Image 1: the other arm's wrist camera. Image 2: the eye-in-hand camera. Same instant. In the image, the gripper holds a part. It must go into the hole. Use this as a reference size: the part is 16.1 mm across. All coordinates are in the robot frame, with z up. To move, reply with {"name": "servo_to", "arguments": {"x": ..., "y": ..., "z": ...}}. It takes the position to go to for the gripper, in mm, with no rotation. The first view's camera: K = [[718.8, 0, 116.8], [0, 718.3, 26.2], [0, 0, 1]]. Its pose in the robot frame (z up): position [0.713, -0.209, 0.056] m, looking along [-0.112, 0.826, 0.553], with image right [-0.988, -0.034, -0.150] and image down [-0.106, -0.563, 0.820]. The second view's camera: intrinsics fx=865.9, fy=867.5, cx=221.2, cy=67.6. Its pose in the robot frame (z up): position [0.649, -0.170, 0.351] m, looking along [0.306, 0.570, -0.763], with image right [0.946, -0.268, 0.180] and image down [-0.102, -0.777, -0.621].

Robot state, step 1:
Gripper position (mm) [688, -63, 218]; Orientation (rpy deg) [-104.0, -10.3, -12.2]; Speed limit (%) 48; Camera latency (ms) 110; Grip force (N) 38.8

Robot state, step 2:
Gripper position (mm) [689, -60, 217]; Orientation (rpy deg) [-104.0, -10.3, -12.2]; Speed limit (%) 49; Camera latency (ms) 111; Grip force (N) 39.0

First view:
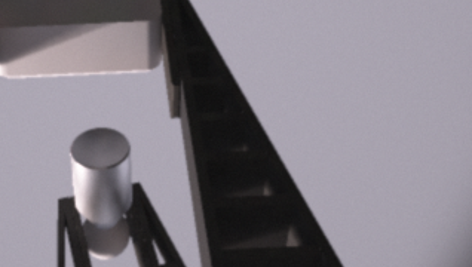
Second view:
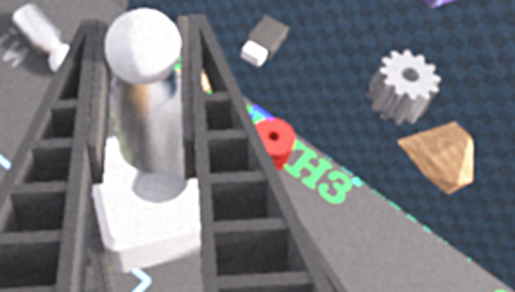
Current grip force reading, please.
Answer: 39.0 N
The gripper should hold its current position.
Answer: {"name": "servo_to", "arguments": {"x": 689, "y": -60, "z": 217}}
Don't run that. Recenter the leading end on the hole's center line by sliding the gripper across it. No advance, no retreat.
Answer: {"name": "servo_to", "arguments": {"x": 690, "y": -52, "z": 217}}
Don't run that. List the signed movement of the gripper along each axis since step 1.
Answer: [1, 3, -1]
